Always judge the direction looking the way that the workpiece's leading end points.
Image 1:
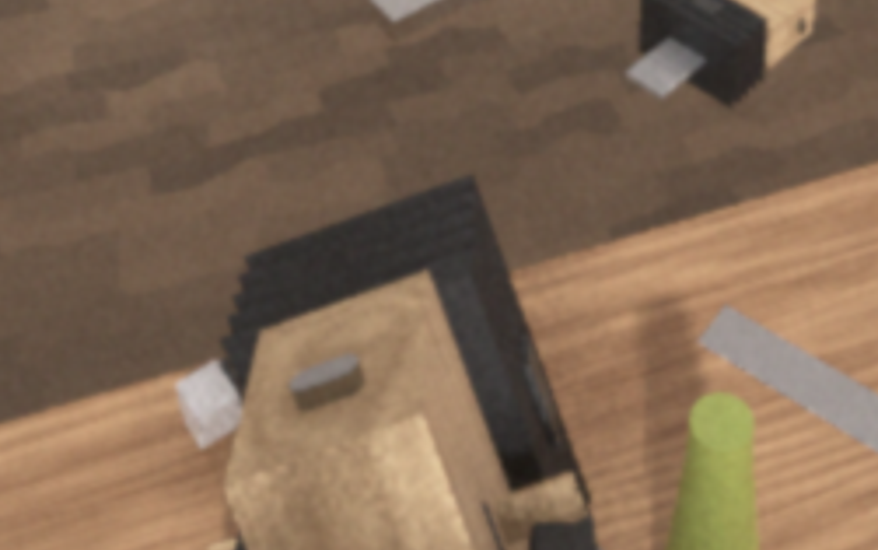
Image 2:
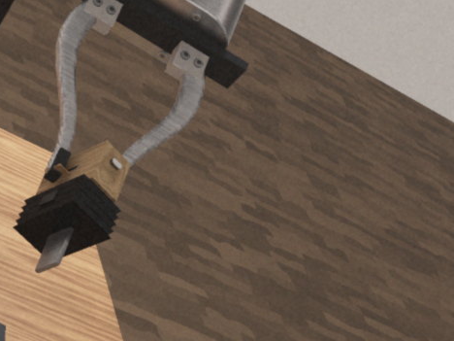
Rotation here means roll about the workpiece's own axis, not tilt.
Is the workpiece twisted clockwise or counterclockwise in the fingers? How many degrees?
20 degrees counterclockwise
